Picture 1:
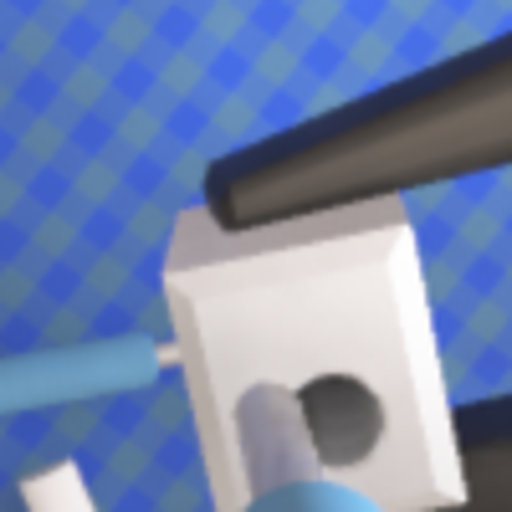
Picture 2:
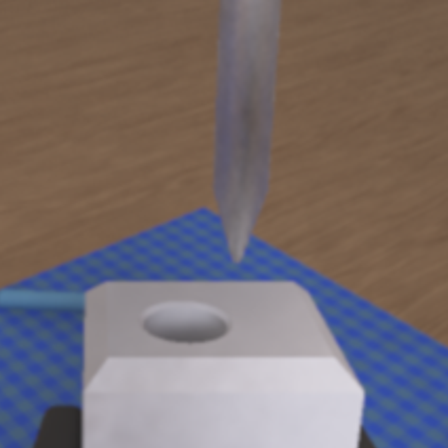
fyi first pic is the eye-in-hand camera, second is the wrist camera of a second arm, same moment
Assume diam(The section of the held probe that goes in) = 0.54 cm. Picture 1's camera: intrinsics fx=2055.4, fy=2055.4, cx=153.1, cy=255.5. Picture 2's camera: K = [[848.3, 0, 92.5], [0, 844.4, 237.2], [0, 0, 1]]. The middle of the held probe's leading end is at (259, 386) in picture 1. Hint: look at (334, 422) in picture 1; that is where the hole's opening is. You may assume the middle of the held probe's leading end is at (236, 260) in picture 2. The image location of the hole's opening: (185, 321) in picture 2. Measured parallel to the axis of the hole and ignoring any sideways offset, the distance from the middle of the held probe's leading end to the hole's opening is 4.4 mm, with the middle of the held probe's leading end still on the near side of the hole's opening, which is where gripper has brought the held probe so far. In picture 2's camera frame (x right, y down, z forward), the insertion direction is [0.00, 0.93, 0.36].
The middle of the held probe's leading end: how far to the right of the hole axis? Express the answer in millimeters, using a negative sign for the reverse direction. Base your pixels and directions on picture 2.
4.8
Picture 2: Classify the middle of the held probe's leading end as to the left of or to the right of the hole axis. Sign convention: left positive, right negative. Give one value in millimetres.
-4.8
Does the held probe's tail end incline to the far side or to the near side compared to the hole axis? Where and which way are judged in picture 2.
near side
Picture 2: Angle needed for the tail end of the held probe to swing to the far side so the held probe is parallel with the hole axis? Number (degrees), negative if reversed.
5.0
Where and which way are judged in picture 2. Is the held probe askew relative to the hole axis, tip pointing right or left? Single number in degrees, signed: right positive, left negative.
0.8
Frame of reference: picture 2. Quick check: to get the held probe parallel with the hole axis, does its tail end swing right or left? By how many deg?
right, 0.8°
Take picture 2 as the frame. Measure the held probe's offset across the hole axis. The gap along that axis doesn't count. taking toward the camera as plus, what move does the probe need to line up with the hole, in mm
+6.1 mm
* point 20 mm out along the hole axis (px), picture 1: (341, 498)
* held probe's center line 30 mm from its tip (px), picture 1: (293, 508)
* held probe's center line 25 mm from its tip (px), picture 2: (249, 17)
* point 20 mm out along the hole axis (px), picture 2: (193, 125)
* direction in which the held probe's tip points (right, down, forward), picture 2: [0.03, 0.90, 0.44]
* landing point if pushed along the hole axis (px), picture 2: (234, 298)
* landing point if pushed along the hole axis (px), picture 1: (260, 372)
